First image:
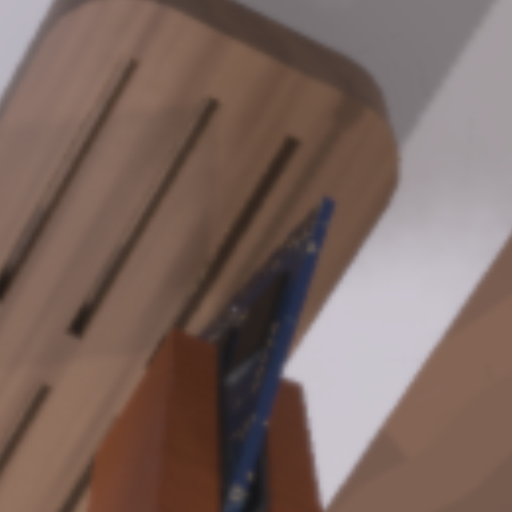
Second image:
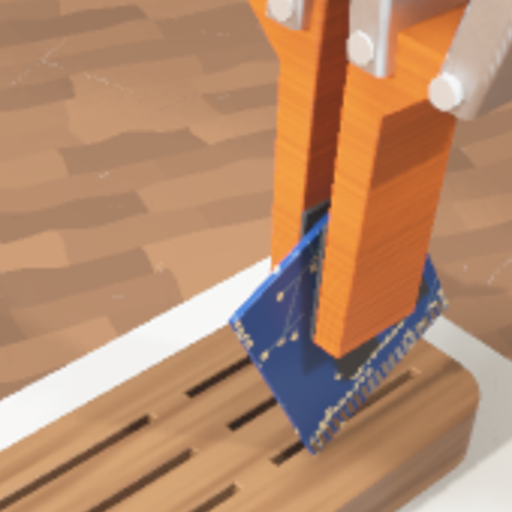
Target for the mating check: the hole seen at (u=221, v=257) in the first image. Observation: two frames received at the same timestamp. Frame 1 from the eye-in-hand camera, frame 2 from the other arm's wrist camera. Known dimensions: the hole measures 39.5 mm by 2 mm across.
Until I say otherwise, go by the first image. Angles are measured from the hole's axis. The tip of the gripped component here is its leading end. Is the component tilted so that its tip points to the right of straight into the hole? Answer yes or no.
yes
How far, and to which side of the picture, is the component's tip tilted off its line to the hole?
18° to the right
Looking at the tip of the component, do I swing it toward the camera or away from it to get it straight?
Away
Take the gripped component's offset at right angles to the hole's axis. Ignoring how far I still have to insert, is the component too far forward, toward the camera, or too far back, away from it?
It's too far forward.
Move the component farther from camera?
Yes
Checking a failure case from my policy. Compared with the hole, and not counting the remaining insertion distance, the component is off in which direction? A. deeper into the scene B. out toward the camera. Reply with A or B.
B
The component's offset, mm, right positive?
5 mm
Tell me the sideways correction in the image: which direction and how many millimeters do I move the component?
Left, 5 mm
